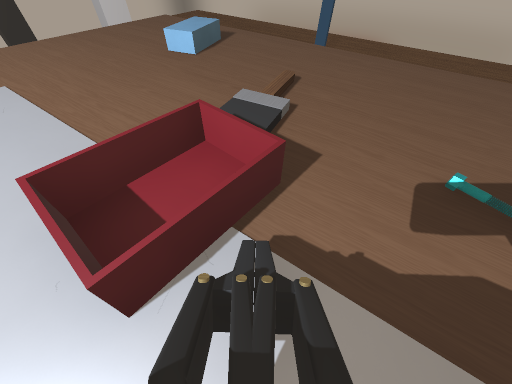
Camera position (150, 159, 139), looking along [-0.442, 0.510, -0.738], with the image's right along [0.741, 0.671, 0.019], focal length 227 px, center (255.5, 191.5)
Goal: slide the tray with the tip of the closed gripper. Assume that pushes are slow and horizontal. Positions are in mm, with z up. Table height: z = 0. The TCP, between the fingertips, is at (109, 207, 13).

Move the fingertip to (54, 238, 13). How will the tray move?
It slides, and turns counterclockwise by about 15° (seen from above).

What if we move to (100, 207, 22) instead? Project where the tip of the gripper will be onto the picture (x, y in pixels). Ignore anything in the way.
(243, 238)

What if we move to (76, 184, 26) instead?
(184, 236)
